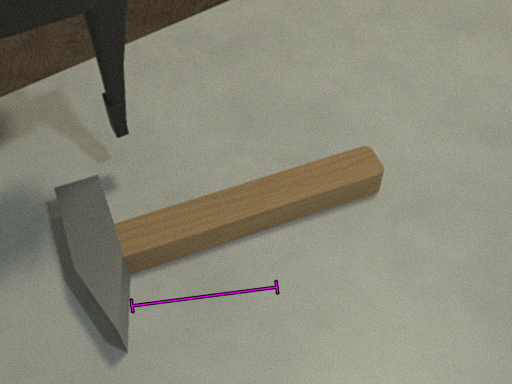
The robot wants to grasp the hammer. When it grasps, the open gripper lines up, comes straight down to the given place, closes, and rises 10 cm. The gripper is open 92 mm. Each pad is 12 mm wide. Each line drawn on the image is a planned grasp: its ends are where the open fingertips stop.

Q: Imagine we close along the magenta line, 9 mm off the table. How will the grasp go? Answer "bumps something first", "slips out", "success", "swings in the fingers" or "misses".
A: bumps something first
